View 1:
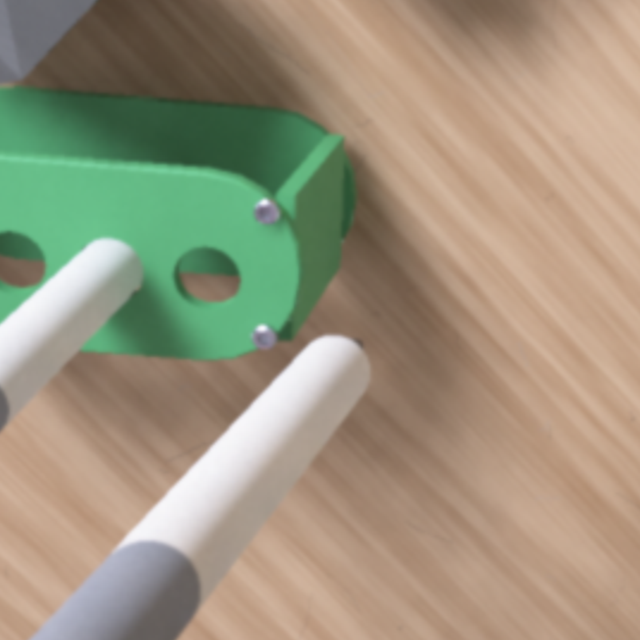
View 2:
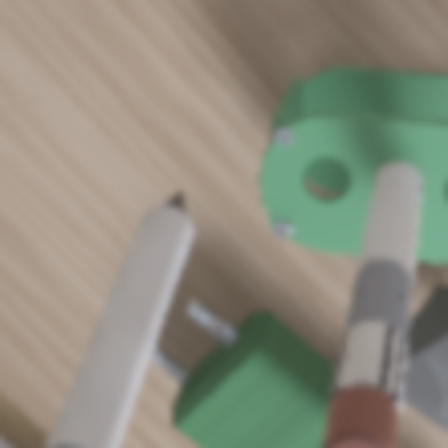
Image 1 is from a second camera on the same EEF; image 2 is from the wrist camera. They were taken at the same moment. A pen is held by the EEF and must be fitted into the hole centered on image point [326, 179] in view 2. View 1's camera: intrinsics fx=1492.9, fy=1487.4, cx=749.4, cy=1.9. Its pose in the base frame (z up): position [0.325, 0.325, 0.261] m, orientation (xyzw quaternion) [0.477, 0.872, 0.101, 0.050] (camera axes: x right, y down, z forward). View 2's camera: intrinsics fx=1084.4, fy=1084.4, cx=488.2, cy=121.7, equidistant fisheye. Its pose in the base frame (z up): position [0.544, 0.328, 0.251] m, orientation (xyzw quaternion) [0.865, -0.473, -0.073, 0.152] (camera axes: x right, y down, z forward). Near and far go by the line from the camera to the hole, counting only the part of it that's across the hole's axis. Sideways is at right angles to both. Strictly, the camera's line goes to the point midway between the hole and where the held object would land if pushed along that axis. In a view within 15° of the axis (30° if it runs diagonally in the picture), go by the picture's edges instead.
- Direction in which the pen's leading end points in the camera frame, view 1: [0.00, -0.08, 1.00]
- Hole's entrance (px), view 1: (207, 278)
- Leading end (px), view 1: (358, 342)
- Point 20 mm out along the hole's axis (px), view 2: (314, 218)
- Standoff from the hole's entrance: 16.1 mm
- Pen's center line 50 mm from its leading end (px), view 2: (119, 348)
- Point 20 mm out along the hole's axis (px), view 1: (160, 332)
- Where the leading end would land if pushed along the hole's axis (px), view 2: (199, 164)
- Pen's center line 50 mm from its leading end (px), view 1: (246, 474)
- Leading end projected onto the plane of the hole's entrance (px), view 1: (383, 298)
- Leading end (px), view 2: (181, 193)
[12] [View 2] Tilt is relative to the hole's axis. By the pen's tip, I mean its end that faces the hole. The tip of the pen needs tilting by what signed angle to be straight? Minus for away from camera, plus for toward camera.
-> -7°
